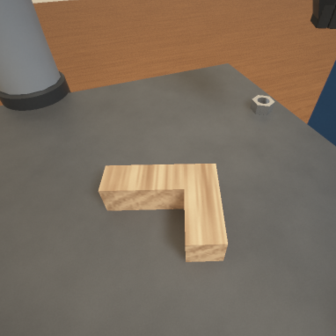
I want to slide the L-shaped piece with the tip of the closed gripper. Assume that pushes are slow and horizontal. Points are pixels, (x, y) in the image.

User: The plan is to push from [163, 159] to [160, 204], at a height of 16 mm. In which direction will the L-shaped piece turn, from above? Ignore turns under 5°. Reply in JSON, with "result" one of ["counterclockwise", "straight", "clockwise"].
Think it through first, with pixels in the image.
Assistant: In the image, it goes mostly down.
The center of mass is at [174, 198].
The push's line passes left of the center of mass.
Pushing down, left of the center of mass, turns it counterclockwise.
Answer: {"result": "counterclockwise"}
